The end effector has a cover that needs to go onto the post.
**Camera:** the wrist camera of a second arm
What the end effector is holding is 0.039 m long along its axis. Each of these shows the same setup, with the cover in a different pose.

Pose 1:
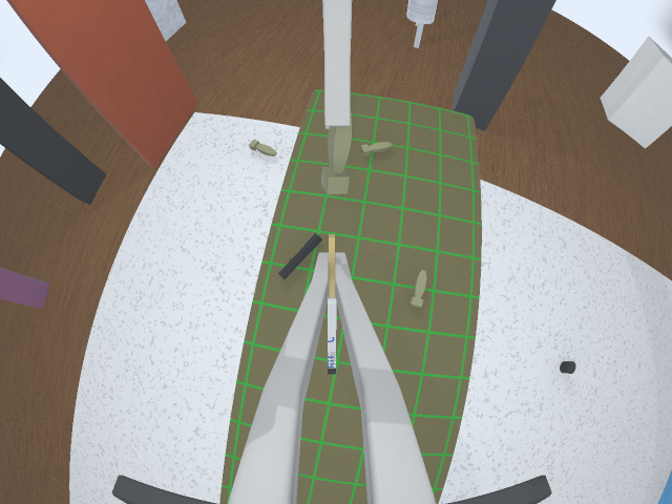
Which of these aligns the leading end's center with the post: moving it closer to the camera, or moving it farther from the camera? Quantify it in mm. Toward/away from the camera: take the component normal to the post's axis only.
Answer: 0.8 mm farther
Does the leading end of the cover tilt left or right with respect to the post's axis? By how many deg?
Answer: 5 deg left
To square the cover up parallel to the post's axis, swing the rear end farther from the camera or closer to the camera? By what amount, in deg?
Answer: 15 deg farther
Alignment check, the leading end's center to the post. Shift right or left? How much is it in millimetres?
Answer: 0.9 mm left
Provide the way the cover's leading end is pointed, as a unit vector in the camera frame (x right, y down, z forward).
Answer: [-0.09, 0.77, 0.63]

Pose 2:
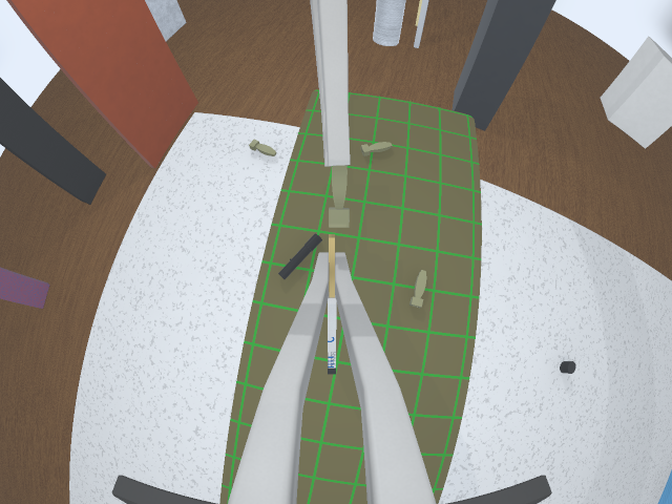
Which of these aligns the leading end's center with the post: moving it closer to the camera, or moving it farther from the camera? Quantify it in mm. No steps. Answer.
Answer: 0.1 mm farther
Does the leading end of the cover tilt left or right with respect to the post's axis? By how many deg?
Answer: 0 deg
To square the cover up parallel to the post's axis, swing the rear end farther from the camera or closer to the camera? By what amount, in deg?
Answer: 9 deg closer
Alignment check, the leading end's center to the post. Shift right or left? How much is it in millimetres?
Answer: 3.2 mm left
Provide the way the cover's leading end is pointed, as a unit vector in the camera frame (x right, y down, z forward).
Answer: [-0.01, 0.97, 0.24]

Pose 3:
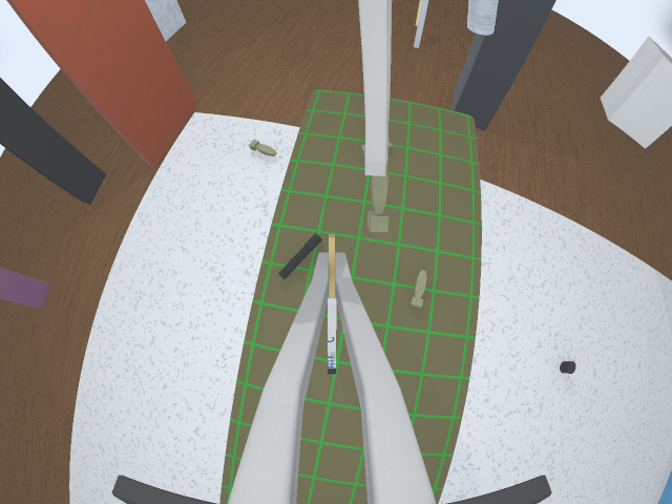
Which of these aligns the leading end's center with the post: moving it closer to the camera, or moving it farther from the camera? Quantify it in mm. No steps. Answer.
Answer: 11.4 mm closer
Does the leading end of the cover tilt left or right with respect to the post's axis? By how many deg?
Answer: 0 deg
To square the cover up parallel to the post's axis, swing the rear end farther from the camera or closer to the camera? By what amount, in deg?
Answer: 1 deg closer
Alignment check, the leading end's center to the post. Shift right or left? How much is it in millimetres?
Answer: 21.9 mm left
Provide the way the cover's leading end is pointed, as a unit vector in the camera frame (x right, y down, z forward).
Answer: [0.00, 0.92, 0.38]

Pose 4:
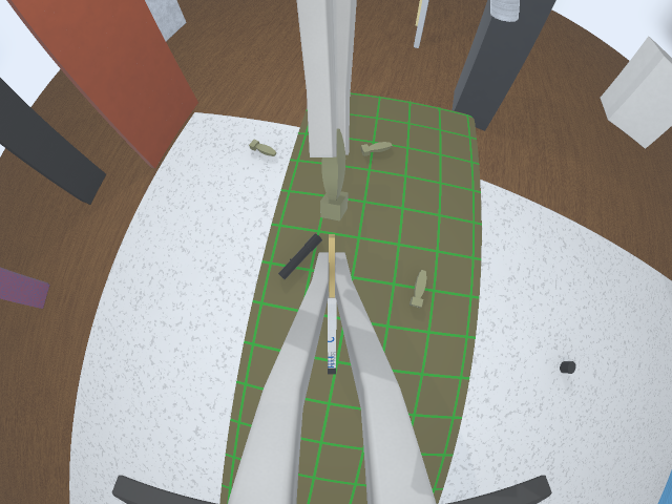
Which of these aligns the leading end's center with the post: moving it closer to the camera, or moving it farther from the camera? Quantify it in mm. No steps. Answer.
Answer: 0.2 mm farther
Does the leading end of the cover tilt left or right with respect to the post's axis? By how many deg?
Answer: 1 deg right
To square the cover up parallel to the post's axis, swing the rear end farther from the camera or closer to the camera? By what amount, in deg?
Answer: 19 deg farther
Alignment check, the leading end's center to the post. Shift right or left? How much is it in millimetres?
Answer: 1.1 mm left
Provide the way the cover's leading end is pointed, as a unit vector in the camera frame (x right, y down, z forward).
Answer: [0.01, 0.73, 0.68]

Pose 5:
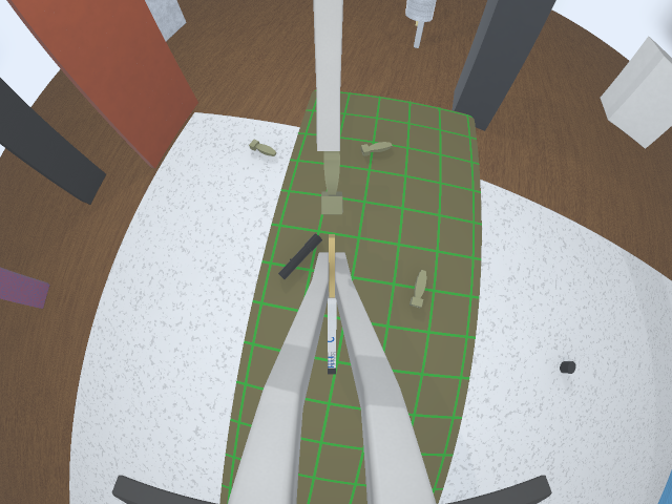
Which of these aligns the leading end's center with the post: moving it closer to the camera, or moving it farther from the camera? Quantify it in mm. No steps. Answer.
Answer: 0.0 mm
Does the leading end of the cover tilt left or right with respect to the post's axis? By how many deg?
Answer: 0 deg
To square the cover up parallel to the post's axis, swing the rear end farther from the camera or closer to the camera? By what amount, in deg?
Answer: 0 deg
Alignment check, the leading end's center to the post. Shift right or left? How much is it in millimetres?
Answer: 0.0 mm
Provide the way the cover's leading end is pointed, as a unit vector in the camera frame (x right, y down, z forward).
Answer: [0.00, 0.92, 0.40]

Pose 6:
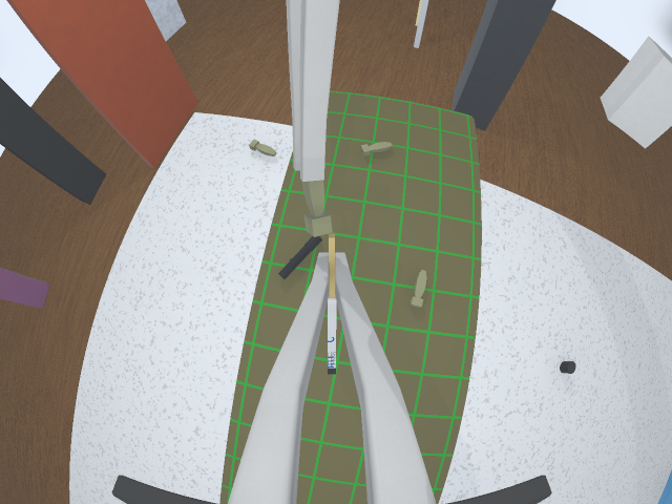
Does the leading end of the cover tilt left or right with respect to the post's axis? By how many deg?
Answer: 7 deg right
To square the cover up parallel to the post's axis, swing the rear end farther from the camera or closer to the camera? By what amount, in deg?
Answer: 1 deg closer
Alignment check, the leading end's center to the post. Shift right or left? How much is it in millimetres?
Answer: 5.9 mm right
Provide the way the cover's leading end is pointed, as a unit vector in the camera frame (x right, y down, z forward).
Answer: [0.12, 0.91, 0.39]

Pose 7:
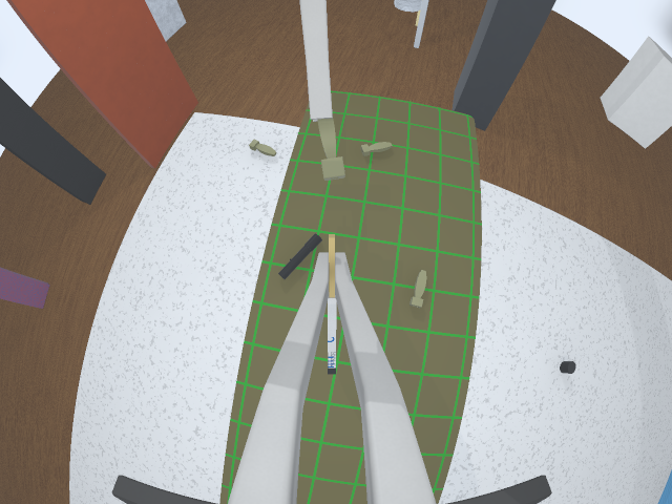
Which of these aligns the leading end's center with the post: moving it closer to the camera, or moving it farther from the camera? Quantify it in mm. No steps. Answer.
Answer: 0.0 mm
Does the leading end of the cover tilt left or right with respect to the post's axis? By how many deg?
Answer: 9 deg right
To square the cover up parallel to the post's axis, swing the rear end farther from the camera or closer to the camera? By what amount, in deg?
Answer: 14 deg closer
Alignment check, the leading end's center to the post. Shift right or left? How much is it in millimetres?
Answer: 1.2 mm left
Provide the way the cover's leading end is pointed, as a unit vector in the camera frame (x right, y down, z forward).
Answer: [0.15, 0.97, 0.17]

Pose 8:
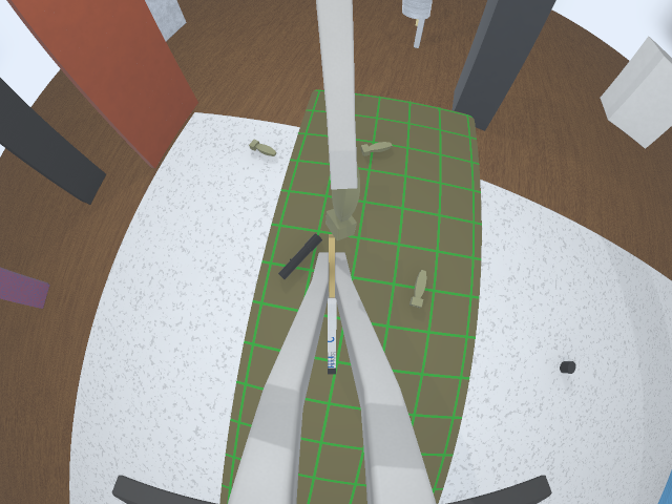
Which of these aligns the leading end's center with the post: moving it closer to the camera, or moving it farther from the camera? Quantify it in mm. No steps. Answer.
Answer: 0.9 mm farther
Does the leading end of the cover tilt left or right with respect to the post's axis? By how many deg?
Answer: 5 deg left
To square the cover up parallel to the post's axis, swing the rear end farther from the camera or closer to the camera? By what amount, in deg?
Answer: 32 deg farther
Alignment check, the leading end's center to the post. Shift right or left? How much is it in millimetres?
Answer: 3.6 mm left
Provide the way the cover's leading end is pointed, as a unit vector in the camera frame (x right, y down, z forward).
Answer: [-0.08, 0.56, 0.83]
